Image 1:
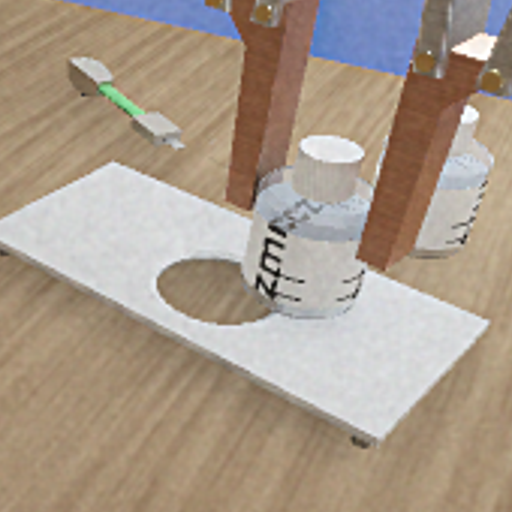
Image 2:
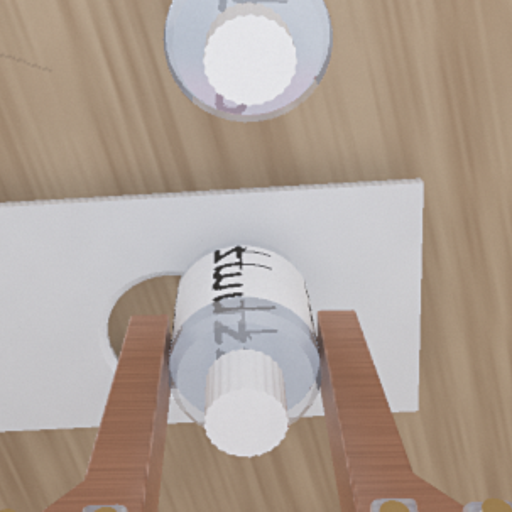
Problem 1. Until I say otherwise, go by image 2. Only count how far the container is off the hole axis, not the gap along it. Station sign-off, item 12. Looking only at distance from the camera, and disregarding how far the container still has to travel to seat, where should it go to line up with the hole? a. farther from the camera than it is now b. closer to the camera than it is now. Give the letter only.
a
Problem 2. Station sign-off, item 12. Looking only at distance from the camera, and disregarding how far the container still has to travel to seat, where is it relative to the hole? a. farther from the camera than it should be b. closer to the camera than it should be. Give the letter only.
b
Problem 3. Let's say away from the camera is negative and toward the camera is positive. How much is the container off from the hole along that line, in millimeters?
+14.9 mm
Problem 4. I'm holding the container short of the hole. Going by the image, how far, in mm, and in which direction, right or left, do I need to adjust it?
17.2 mm, left
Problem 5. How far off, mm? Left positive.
-17.2 mm
